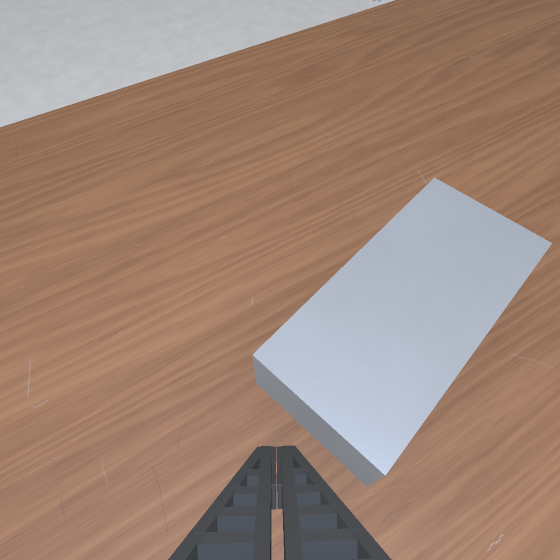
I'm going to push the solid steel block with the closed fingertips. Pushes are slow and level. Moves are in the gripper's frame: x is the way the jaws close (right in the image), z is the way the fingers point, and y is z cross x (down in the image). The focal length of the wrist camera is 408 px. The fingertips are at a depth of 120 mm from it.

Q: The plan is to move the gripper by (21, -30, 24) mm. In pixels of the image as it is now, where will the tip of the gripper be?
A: (335, 336)

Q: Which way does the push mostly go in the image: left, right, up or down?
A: up

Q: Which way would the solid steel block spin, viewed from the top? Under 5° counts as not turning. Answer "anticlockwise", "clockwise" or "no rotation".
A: clockwise
